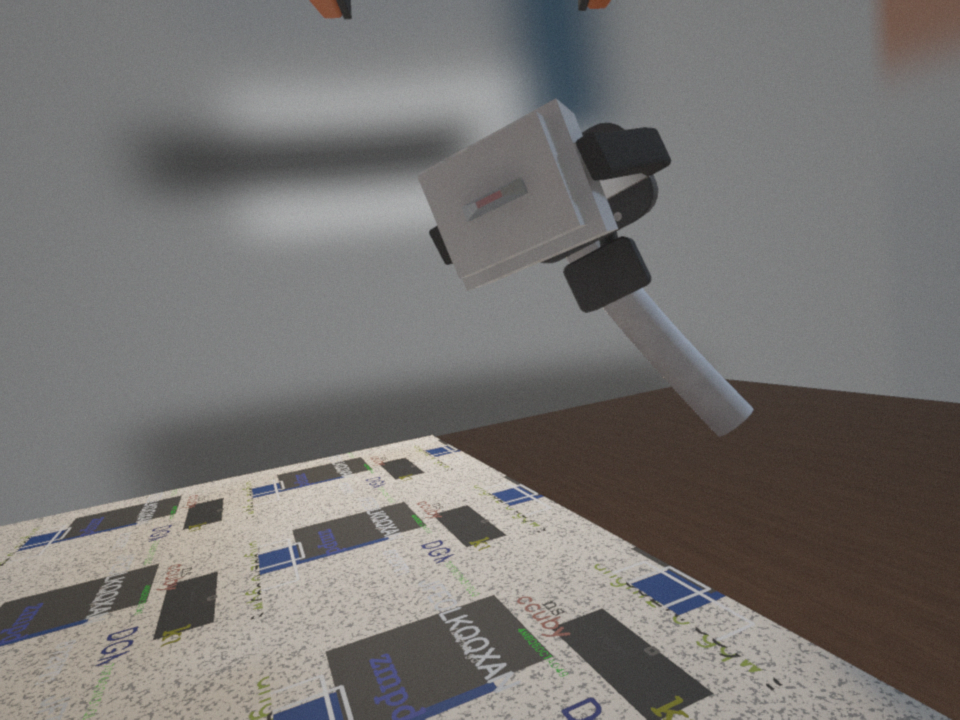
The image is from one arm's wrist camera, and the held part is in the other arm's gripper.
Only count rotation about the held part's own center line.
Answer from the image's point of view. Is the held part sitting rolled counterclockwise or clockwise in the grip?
clockwise
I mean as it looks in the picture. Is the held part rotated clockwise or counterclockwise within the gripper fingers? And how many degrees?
5° clockwise
